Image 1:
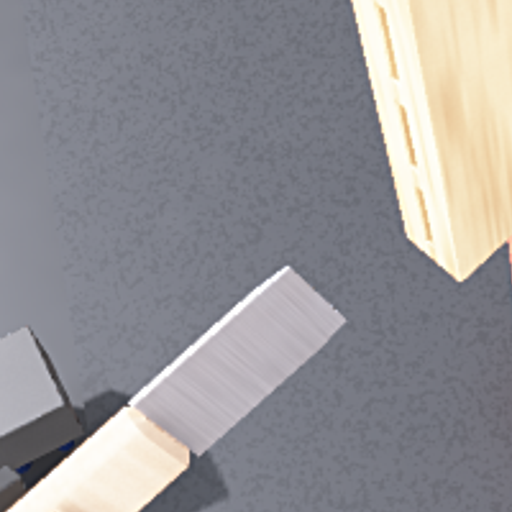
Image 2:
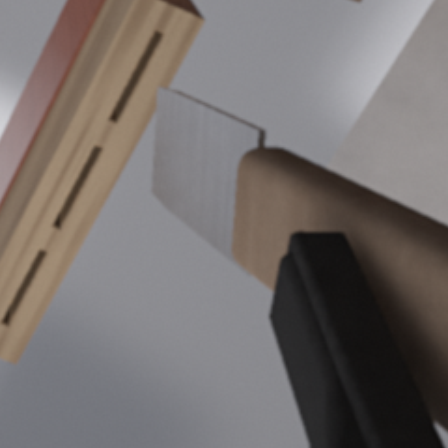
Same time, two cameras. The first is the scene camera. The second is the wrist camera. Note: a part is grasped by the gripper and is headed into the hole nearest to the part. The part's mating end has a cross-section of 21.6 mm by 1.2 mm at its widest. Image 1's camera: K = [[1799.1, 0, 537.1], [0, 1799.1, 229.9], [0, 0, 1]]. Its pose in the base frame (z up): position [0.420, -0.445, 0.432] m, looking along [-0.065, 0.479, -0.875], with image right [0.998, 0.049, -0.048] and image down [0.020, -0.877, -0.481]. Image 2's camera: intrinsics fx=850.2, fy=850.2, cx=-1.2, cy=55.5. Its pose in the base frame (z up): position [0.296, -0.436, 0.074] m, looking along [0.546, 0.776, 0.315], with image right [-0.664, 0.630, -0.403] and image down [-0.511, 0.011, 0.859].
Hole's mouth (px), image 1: (424, 216)
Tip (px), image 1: (318, 293)
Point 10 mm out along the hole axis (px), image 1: (387, 249)
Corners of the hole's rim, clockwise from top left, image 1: (414, 185), (421, 191), (433, 246), (426, 241)
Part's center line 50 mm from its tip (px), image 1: (122, 468)
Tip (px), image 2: (155, 139)
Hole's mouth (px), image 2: (136, 77)
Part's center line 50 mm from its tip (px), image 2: (297, 228)
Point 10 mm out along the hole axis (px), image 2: (141, 94)
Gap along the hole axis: 26 mm
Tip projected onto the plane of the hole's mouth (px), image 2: (139, 89)
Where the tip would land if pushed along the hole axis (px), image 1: (416, 205)
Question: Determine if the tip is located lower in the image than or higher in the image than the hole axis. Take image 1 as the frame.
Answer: Higher
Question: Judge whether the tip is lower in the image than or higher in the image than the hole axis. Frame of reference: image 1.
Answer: Higher
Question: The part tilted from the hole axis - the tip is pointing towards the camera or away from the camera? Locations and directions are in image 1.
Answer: Towards
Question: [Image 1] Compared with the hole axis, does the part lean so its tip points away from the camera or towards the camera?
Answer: Towards
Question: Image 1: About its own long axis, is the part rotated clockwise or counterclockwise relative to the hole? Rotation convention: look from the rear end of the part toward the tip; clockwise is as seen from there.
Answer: Counterclockwise
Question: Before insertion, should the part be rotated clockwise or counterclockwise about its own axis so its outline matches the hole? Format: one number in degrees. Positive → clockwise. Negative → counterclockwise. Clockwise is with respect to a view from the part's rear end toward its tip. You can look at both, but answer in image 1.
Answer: 21
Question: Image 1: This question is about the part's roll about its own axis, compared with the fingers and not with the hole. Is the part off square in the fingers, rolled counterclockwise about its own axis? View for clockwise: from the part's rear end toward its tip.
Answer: No
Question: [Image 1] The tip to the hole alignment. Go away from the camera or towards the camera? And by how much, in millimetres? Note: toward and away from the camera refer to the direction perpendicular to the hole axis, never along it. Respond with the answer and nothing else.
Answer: Away, 1 mm
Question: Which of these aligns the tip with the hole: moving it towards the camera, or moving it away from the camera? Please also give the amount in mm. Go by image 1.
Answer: Away, 1 mm
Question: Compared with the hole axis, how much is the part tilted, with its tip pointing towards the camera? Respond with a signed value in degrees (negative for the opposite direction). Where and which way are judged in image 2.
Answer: -6
